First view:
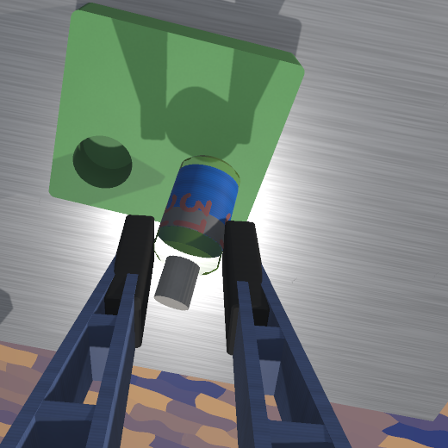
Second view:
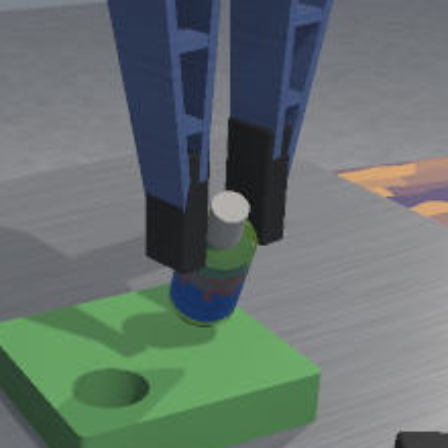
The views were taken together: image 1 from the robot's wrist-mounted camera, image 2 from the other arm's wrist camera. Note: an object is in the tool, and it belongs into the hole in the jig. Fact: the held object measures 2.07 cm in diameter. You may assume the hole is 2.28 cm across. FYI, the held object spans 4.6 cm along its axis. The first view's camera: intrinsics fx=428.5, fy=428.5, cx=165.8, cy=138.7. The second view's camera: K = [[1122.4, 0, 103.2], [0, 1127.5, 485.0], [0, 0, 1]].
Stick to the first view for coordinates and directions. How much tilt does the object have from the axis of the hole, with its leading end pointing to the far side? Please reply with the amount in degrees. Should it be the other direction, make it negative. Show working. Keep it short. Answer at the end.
Leading end at (211, 169)
30 mm back along its center line: (186, 251)
If it were straight, that would be at (213, 223)
The difference has a component of 42.4 px to the far side
At about 2.78 px/mm, that's 42.4 / 2.78 = 15.3 mm
Its rear end leans asin(15.3 / 30) = 31° that way, so its leading end points to the near side
Answer: -31

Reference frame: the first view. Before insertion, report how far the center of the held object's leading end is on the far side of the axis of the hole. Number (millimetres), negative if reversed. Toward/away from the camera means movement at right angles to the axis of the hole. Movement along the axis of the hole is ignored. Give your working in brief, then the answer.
The first view: leading end at (211, 169), hole at (102, 162)
The second view: leading end at (201, 301), hole at (110, 387)
Let g be the gap along the axis, d the offset away from the first view's camera, and s the offset to the right in the first view
s ≈ 38.7 mm
In the first view it looks -12.2 mm out along the axis: 0.52 g + 0.83 d - 0.19 s = -12.2
In the second view it looks 25.5 mm out along the axis: 0.87 g - 0.44 d + 0.23 s = 25.5
Solving: g = 12.2 mm, d = -13.5 mm
Answer: -13.5

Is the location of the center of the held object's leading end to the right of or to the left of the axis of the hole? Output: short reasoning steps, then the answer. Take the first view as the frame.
Leading end at (211, 169), hole at (102, 162)
Gap along the axis ≈ 12.2 mm
Pushed straight in, it lands at (210, 153)
Its miss has a component of 104.1 px right
Scale that way ≈ 2.69 px/mm
Offset = 104.1 / 2.69 = 38.7 mm
Answer: Right

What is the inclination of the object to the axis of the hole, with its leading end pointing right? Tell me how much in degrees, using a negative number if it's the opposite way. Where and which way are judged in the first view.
8
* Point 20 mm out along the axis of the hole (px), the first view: (89, 191)
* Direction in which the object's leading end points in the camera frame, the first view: [0.31, -0.78, 0.54]
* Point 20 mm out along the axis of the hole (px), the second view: (109, 325)
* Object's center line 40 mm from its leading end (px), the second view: (226, 220)
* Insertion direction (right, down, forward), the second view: [0.02, 0.82, 0.57]
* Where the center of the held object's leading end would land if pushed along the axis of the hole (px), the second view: (200, 337)

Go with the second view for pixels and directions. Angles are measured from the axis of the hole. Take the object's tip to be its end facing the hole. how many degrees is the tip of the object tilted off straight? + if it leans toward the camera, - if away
-31°

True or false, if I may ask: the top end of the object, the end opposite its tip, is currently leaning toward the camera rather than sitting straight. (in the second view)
True
